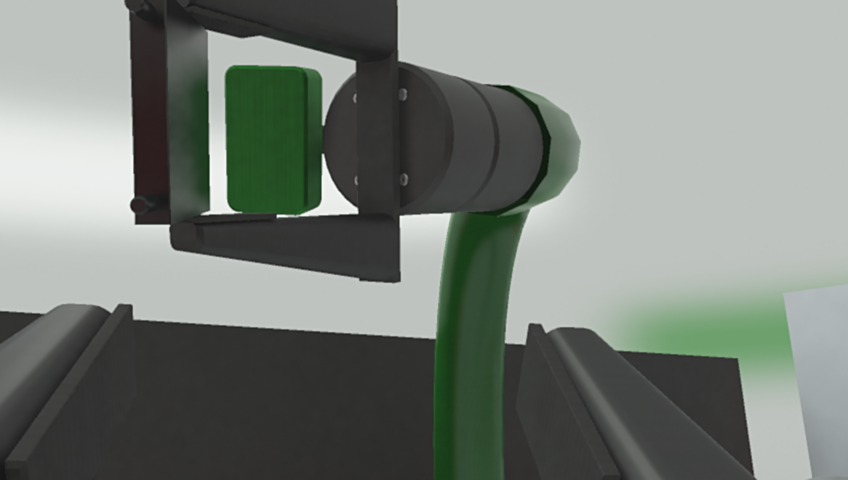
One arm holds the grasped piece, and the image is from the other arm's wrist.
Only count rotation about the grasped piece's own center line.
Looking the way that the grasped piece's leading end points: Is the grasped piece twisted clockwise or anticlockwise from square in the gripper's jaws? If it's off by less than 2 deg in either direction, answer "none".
none
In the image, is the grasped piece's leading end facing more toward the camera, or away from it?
toward
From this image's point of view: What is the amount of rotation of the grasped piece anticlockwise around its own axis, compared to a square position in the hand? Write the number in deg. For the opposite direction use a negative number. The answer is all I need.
-1
